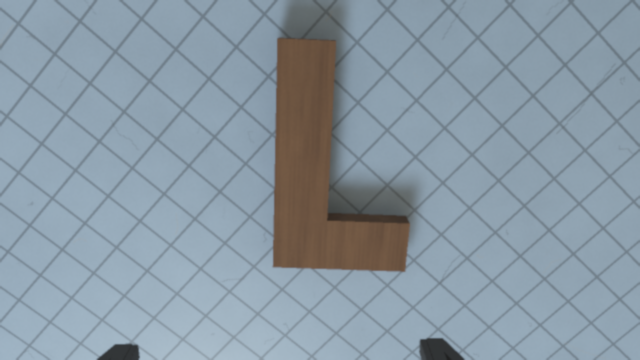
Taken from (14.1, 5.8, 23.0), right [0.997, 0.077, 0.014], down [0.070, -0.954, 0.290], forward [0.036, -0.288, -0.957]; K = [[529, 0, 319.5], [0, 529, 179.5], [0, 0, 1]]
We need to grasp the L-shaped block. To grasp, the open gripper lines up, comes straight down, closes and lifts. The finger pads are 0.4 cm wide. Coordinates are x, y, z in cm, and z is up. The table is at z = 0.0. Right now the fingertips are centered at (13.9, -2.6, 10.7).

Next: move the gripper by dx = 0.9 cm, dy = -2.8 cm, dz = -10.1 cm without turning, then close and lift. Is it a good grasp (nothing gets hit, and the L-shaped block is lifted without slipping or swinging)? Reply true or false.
false
